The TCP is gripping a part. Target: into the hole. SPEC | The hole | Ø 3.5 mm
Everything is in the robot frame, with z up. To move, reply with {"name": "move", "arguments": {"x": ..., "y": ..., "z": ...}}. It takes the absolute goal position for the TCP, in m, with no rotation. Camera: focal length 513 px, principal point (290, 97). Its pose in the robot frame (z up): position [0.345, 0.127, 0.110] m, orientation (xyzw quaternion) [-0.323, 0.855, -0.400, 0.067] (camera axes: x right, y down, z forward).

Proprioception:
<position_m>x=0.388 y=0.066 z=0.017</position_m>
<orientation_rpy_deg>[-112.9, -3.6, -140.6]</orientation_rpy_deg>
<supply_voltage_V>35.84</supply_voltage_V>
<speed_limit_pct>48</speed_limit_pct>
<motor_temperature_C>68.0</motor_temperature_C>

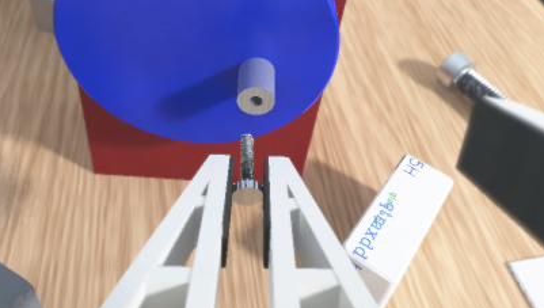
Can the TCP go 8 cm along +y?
{"name": "move", "arguments": {"x": 0.388, "y": 0.146, "z": 0.017}}
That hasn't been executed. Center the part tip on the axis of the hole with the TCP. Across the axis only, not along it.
{"name": "move", "arguments": {"x": 0.387, "y": 0.065, "z": 0.020}}
